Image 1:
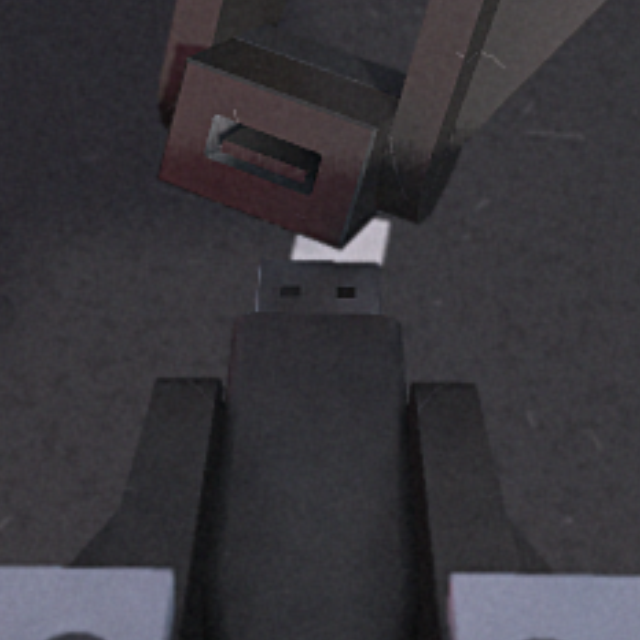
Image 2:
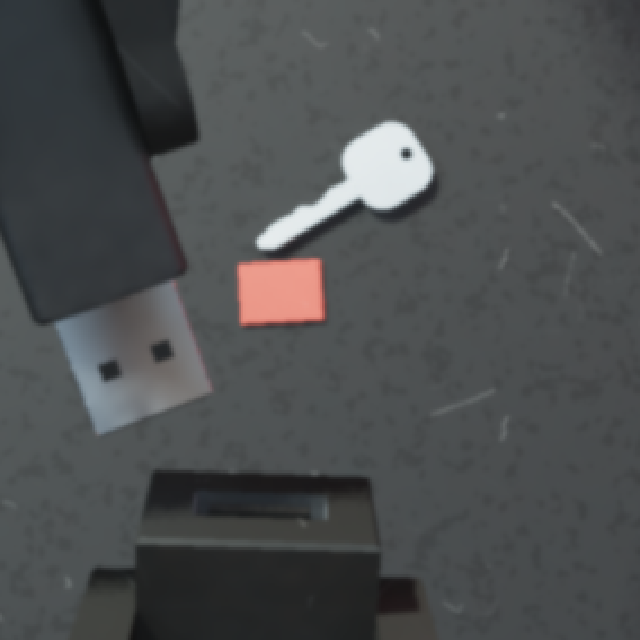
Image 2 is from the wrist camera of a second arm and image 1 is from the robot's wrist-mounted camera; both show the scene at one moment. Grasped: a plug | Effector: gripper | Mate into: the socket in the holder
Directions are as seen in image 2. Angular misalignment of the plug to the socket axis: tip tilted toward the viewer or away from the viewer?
Toward
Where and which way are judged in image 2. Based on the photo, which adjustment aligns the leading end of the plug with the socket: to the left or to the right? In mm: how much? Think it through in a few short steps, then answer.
Tip at (154, 412), socket at (260, 505)
Gap along the axis ≈ 5.6 mm
Pushed straight in, it lands at (154, 463)
Its miss has a component of 106.0 px to the left
Scale that way ≈ 10.39 px/mm
Offset = 106.0 / 10.39 = 10.2 mm
Answer: 10.2 mm right
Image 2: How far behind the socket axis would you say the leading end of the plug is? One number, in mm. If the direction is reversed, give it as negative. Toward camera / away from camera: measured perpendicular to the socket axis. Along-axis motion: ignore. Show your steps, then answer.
Image 2: tip at (154, 412), socket at (260, 505)
Image 1: tip at (318, 277), socket at (262, 155)
Let g be the gap along the axis, d the offset away from image 2's camera, and s the offset to the right in image 2
s ≈ -10.2 mm
In image 2 it looks 8.7 mm out along the axis: 0.88 g + 0.47 d + 0.02 s = 8.7
In image 1 it looks 13.3 mm across the axis (down is positive): 0.66 d - 0.75 s = 13.3
Solving: g = 5.5 mm, d = 8.6 mm
Answer: 8.6
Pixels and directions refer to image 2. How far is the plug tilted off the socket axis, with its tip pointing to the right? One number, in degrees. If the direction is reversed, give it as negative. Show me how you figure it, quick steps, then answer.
Tip at (154, 412)
30 mm back along its center line: (46, 117)
If it were straight, that would be at (155, 103)
The difference has a component of 114.8 px to the left
At about 10.96 px/mm, that's 114.8 / 10.96 = 10.5 mm
Its back end leans asin(10.5 / 30) = 20° that way, so its tip points to the right
Answer: 20
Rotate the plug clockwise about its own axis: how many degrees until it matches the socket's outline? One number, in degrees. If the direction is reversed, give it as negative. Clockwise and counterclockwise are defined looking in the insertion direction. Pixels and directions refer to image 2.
12
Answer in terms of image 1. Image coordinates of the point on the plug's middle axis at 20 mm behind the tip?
(315, 407)
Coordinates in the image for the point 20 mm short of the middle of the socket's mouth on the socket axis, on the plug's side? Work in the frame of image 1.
(182, 208)
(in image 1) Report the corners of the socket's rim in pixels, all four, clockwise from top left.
(214, 113), (323, 154), (310, 197), (203, 156)
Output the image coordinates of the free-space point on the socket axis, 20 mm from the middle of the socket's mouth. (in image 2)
(267, 300)
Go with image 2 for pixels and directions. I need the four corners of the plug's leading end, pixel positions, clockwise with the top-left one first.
(96, 429), (209, 386), (214, 394), (97, 438)
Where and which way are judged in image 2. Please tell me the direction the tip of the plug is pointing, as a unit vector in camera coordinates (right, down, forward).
[0.32, 0.93, 0.15]
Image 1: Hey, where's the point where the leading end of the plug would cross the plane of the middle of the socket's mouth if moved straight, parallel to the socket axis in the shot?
(336, 260)
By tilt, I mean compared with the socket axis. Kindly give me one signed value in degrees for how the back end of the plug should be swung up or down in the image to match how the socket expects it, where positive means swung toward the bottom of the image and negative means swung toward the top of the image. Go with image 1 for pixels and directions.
-15°
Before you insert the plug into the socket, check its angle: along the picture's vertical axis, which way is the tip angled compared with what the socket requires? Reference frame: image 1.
Up
